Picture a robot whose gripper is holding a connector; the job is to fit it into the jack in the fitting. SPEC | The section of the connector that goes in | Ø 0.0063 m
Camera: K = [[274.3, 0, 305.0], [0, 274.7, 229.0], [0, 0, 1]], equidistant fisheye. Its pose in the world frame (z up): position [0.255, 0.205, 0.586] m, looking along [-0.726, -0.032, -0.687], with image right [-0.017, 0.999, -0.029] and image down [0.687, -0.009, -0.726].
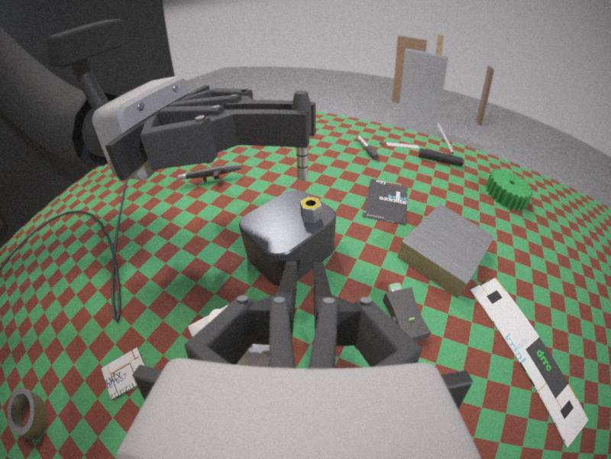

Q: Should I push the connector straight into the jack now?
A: No. Move the connector 4.4 mm right and 3.0 mm away from the camera. Then guide it straight in.

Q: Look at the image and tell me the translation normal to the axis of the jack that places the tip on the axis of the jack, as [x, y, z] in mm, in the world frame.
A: [-3.1, 4.3, 0.0]

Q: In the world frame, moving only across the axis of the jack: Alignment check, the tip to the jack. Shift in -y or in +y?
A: +y

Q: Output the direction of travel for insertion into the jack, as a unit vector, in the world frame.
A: [0.00, 0.00, -1.00]
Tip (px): [302, 179]
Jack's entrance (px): [310, 203]
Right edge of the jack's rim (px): [316, 202]
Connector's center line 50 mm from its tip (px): [301, 95]
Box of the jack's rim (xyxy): [305, 199, 316, 206]
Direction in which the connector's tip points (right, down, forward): [0.01, 0.71, 0.71]
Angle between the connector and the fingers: 92°
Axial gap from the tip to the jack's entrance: 20.2 mm
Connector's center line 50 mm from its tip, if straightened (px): [299, 94]
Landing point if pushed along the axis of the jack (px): [303, 206]
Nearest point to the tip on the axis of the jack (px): [310, 176]
